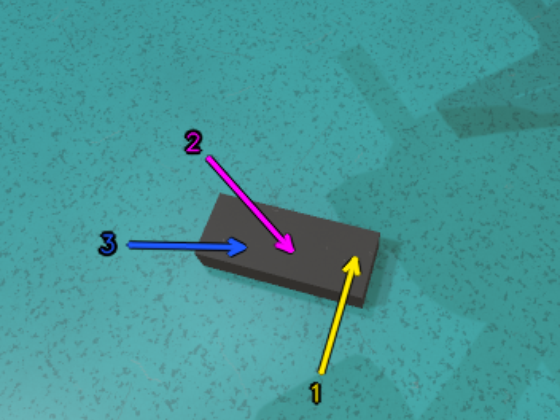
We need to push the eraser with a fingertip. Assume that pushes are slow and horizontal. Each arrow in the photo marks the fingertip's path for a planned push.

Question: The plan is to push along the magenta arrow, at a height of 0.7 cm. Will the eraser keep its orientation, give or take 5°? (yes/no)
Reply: no
